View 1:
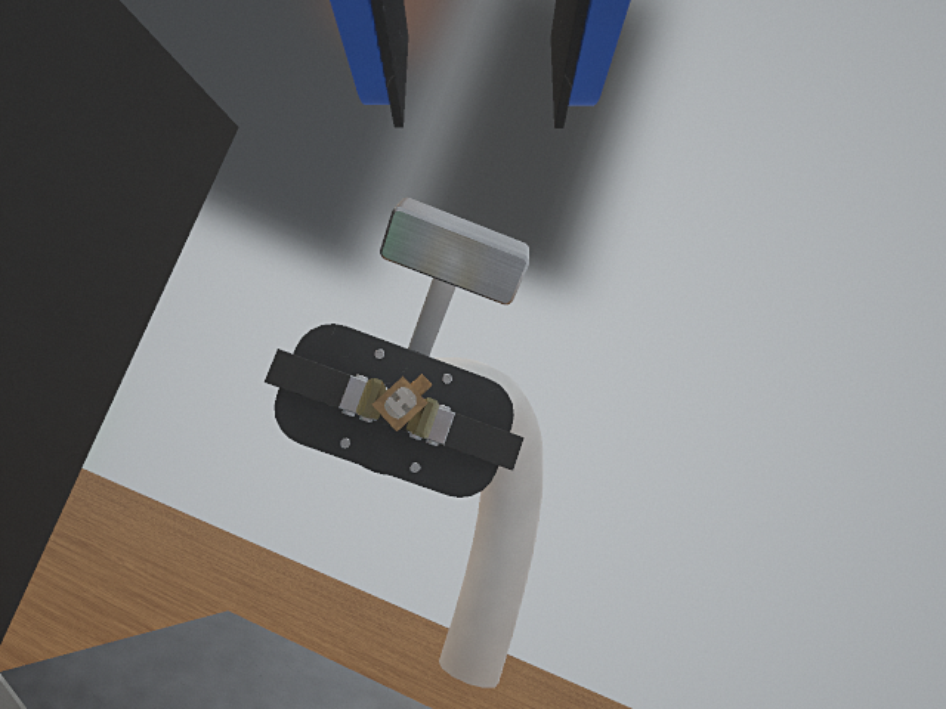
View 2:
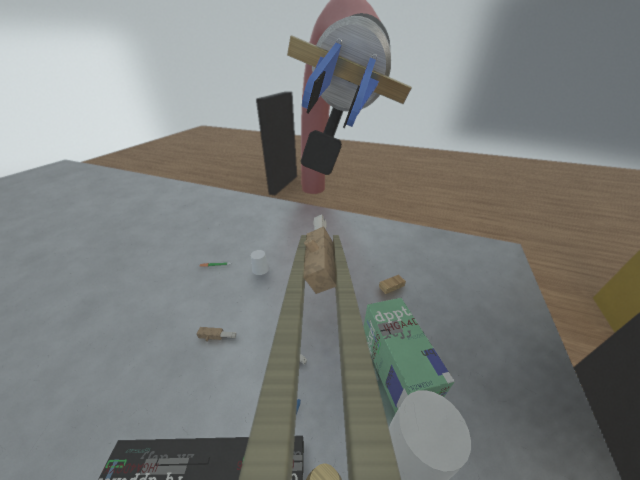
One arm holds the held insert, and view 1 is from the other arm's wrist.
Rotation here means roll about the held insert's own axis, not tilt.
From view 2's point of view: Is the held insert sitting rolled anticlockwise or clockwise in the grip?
Anticlockwise
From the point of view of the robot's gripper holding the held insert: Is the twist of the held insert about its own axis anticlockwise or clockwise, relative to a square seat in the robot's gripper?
Anticlockwise
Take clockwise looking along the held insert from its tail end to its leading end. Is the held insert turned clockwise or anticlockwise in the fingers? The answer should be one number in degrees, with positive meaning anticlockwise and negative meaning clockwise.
+27.4
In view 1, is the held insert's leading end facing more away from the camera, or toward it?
Toward
